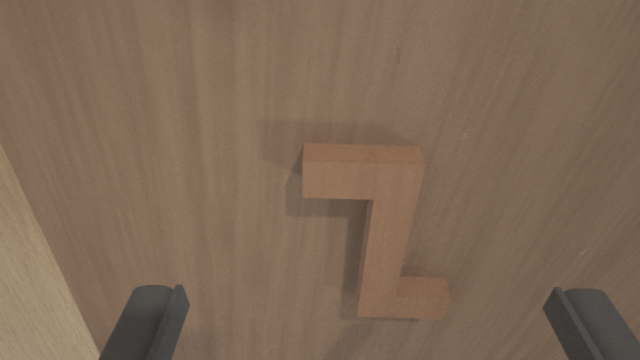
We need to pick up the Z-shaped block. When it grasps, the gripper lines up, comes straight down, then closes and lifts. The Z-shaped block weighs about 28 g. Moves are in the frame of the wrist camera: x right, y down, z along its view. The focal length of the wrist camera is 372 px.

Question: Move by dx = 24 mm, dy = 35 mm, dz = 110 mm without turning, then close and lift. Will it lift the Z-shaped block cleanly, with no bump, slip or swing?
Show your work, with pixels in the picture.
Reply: Open fingertips: (293, 295) and (472, 297)
Their height above the table: 5 mm
Way in: clear.
The fingers overlap it by 9 mm from their tips.
Width at the pads: 50 mm
Once gripped, the pads press on it head-on.
Weight: about 28 g
Center of mass: (383, 243), 48 mm horizontally from the middle of where it's gripped
The pads can hold that.
Answer: Yes.
